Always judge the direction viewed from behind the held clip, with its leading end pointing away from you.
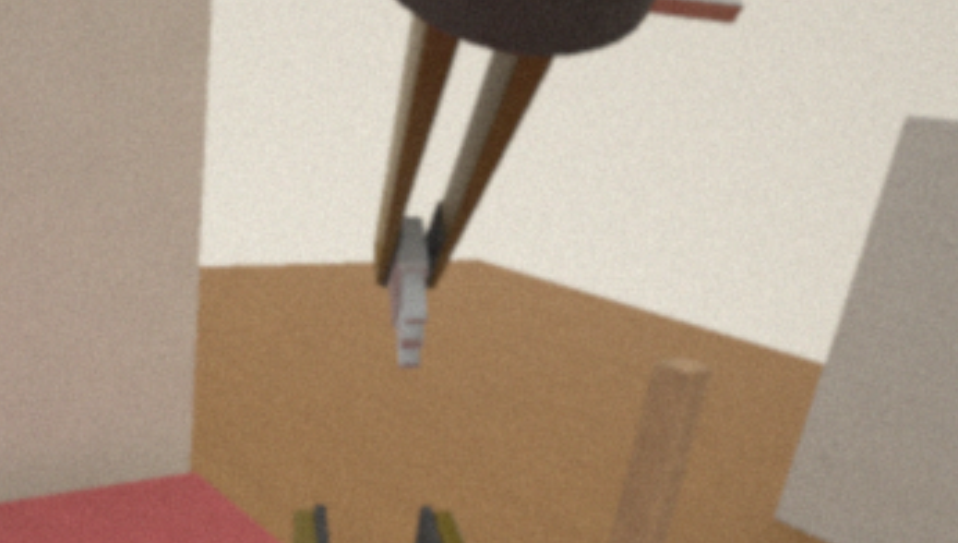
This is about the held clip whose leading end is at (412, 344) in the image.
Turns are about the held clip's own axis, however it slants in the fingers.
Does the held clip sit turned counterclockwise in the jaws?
no

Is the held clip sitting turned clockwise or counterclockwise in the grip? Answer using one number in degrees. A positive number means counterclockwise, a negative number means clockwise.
-8
